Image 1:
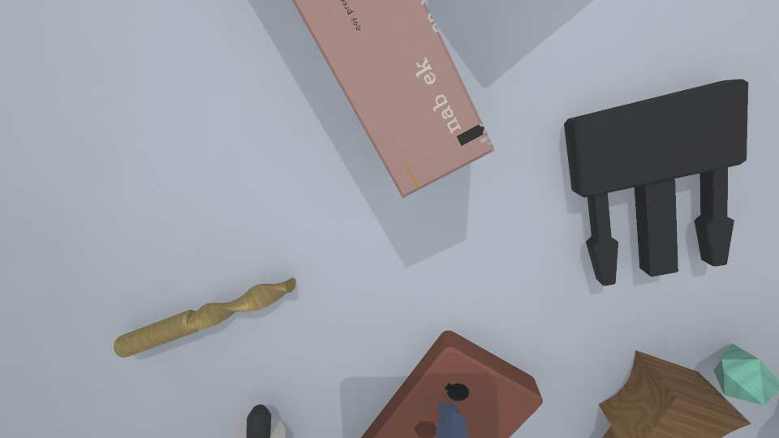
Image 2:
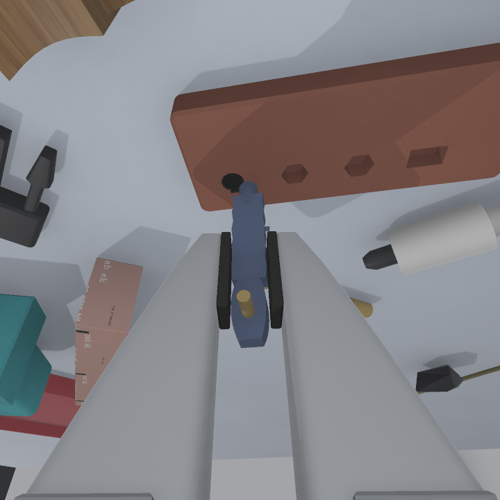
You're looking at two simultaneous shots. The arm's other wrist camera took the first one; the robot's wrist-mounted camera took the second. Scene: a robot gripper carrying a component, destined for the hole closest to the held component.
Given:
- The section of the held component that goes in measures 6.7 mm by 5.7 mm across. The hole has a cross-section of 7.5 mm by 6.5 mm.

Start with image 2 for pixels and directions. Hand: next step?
Move the component 4.9 mm to the left. Then guide it straight in.
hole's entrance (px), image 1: [458, 392]
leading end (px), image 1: [449, 408]
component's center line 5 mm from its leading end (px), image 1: [450, 421]
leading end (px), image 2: [248, 188]
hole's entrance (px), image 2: [232, 182]
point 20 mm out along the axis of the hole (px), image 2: [231, 229]
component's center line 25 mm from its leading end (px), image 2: [249, 251]
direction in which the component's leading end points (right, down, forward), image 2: [0.00, -0.79, 0.61]
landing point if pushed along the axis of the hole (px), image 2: [248, 181]
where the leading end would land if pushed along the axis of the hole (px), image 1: [448, 401]
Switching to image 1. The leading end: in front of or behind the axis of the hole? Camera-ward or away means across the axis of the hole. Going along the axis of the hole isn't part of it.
behind
